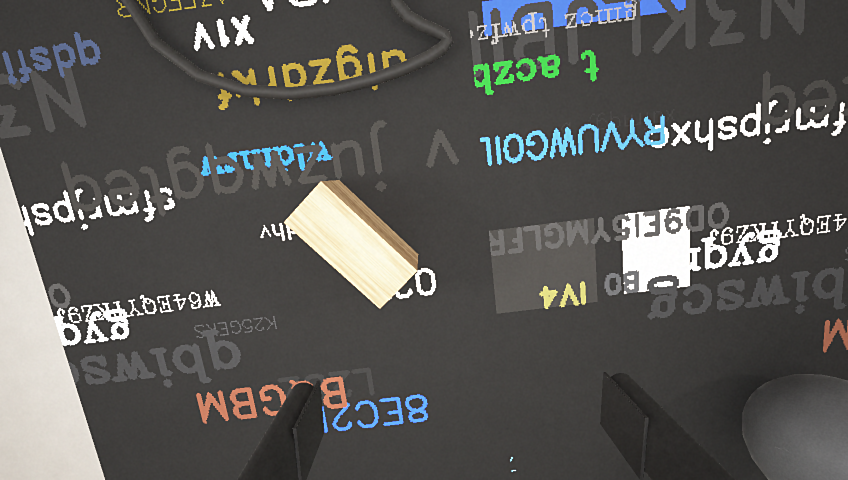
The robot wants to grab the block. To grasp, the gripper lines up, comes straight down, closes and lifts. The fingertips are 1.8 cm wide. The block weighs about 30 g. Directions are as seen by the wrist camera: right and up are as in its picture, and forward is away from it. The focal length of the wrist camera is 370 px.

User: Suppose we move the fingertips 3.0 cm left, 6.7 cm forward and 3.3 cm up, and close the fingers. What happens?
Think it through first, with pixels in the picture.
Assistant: Open fingertips: (299, 276) and (475, 271)
Their height above the table: 2.2 cm
Way in: clear.
The fingers overlap it by 1.4 cm from their tips.
Width at the pads: 3.7 cm
Once gripped, the pads press on it about 10° from head-on.
Weight: about 30 g
Center of mass: (358, 240), 1.9 cm horizontally from the middle of where it's gripped
The pads can hold that.
Answer: It's held firmly, and lifts cleanly.
